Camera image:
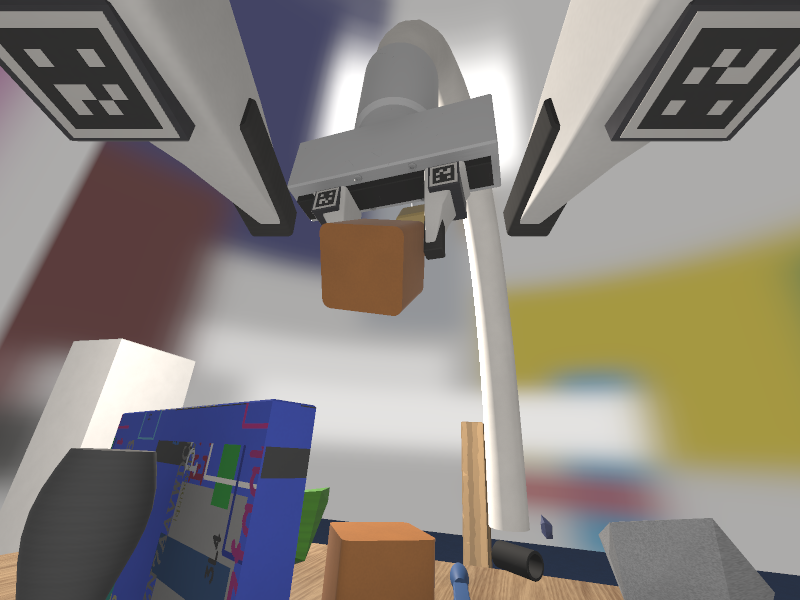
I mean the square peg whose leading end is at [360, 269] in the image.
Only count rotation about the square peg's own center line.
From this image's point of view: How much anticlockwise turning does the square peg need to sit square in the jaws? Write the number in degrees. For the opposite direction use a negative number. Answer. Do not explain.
12

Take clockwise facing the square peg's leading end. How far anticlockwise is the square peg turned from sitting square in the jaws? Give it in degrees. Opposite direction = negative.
-12

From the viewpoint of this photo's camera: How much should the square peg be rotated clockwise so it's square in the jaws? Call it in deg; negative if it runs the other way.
-12

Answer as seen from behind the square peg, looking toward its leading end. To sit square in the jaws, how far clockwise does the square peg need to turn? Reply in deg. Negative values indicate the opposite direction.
12
